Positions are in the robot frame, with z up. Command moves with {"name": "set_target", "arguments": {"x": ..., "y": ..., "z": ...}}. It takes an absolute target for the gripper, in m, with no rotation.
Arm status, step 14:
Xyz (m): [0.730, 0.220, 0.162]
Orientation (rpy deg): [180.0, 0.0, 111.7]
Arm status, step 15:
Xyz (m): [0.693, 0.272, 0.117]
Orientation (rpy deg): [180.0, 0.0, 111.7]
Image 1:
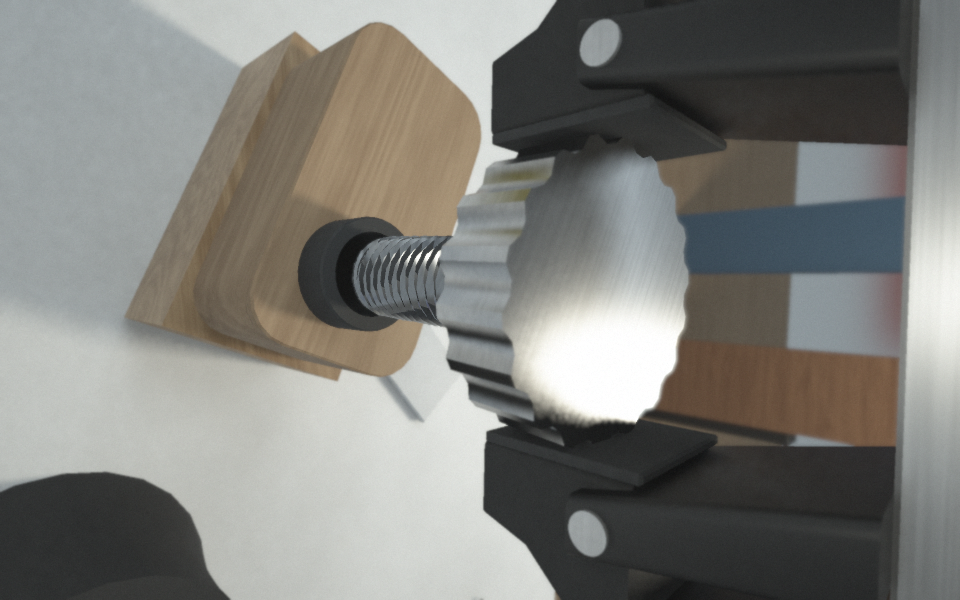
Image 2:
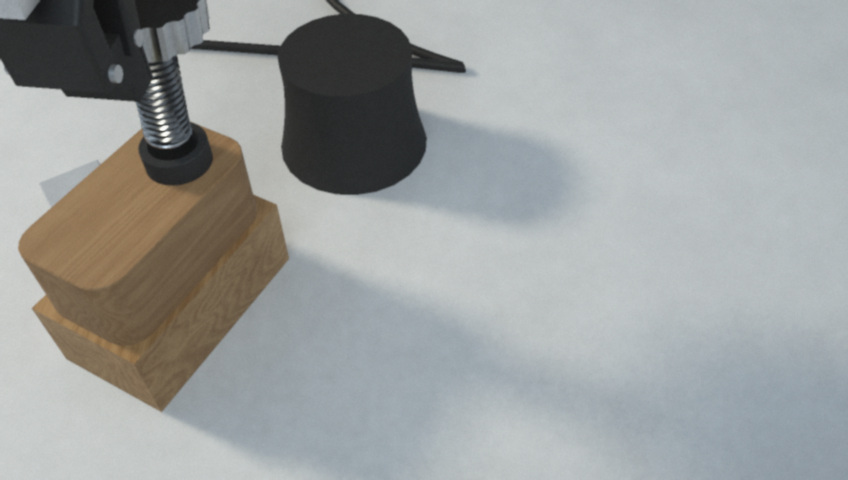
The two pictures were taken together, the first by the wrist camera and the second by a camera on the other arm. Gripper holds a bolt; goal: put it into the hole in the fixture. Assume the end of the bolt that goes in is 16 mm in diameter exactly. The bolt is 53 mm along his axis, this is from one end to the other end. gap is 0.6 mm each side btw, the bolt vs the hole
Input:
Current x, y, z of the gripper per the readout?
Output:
[0.693, 0.272, 0.117]
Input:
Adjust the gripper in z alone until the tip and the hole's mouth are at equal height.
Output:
{"name": "set_target", "arguments": {"x": 0.693, "y": 0.272, "z": 0.114}}
